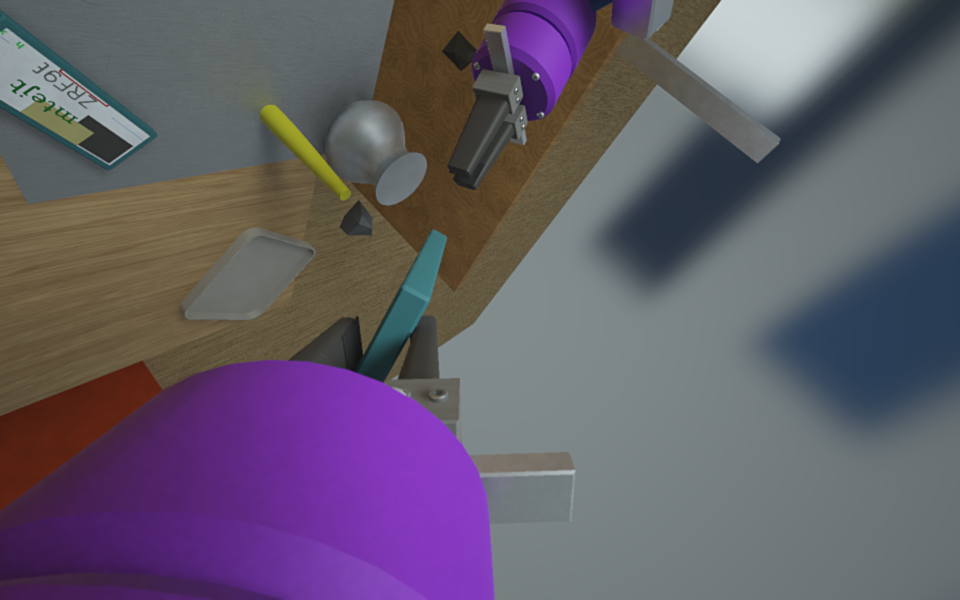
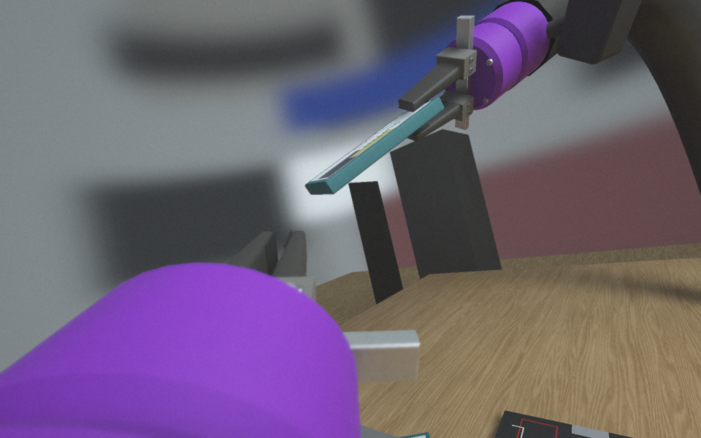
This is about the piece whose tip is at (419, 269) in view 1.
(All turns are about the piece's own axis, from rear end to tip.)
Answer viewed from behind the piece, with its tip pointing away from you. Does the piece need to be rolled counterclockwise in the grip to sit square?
yes

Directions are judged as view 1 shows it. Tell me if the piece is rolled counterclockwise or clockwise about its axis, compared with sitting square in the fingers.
clockwise

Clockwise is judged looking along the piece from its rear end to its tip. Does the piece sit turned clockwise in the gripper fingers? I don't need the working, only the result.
yes

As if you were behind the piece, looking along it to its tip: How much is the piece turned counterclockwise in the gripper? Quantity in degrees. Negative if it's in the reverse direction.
-31
